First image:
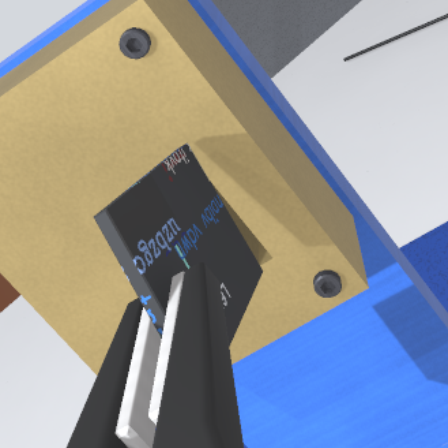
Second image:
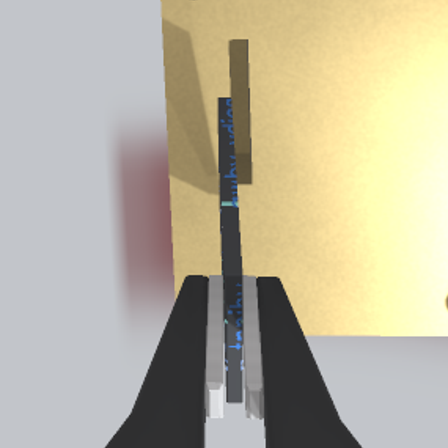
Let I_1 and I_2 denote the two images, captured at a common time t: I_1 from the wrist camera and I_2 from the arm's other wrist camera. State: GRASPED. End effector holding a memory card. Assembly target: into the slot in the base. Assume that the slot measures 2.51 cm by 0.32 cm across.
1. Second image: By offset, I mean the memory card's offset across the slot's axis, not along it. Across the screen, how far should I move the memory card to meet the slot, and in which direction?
3 mm to the right

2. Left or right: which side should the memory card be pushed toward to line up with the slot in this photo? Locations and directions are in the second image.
right

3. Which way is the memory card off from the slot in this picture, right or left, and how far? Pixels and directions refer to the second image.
Left, 3 mm

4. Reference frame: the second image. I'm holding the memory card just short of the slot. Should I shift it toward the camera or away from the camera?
I should shift it toward the camera.

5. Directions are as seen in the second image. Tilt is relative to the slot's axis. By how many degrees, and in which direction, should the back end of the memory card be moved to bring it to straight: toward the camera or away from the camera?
19°, toward the camera

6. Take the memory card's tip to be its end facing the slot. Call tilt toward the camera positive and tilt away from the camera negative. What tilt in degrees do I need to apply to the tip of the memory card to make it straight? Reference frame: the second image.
-19°

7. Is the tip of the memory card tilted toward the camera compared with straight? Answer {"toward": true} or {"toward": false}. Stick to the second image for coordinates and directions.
{"toward": true}
